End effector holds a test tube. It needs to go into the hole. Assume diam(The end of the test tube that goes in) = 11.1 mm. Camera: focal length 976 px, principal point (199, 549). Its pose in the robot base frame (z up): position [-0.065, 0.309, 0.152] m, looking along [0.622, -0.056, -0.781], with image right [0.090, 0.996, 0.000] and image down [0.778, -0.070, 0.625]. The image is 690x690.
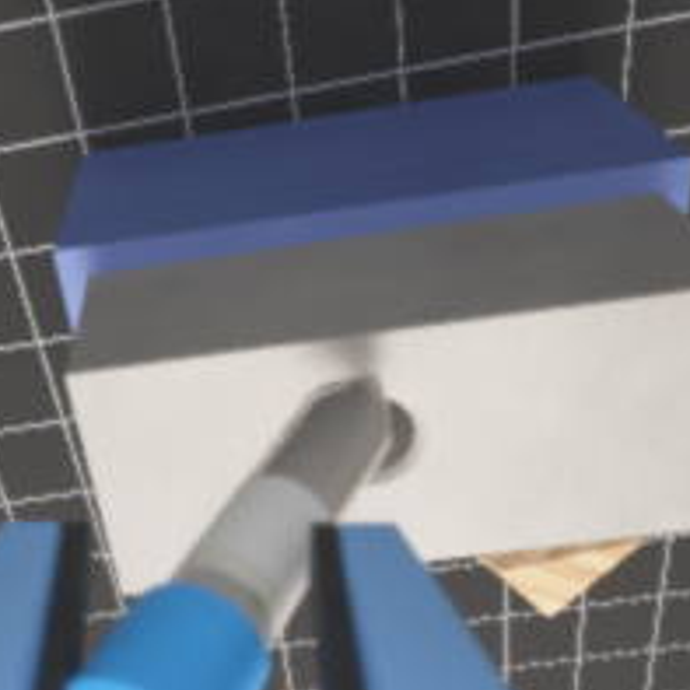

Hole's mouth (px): (370, 441)
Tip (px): (372, 384)
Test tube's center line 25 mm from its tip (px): (297, 496)
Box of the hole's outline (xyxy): [324, 400, 417, 479]
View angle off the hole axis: 34°
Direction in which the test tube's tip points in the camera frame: [0.43, -0.58, 0.69]
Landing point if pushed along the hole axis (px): (370, 377)

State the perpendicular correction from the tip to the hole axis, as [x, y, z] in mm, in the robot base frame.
[9.3, 0.2, 0.0]

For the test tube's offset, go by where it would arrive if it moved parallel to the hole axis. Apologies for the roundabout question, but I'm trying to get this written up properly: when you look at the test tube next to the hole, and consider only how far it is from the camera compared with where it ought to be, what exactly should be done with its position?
Move it farther from the camera

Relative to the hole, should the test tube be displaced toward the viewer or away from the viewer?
Away from the viewer

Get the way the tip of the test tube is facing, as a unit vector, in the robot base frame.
[0.02, 0.44, -0.90]

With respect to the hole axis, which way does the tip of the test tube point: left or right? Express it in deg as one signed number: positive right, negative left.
25

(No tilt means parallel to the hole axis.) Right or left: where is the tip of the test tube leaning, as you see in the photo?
right

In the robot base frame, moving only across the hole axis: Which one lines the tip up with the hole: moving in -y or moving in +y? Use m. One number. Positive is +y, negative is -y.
0.0002
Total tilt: 26°
